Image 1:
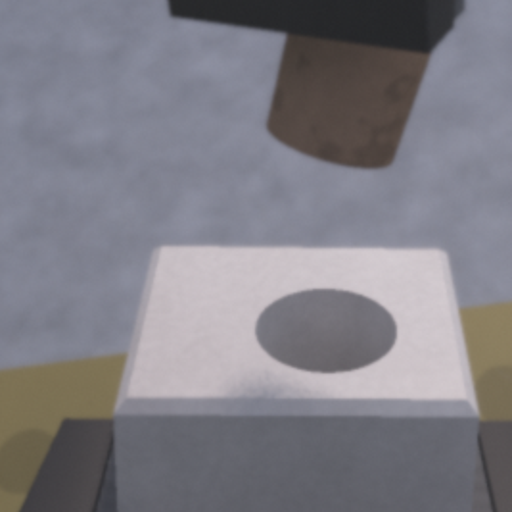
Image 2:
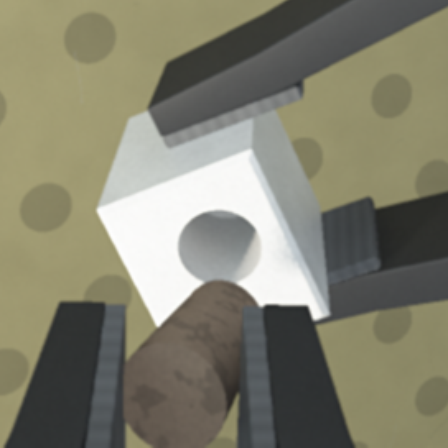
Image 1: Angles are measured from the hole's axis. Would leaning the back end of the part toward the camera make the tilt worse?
No
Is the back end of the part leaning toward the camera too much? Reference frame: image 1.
No
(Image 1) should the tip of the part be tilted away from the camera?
yes
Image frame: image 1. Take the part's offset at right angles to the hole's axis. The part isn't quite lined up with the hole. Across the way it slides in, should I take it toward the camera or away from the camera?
away
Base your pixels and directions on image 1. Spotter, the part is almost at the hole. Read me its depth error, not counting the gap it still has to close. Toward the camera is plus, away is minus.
+2 mm
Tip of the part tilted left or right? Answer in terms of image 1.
Left
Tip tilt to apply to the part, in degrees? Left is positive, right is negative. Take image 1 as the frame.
-14.0°
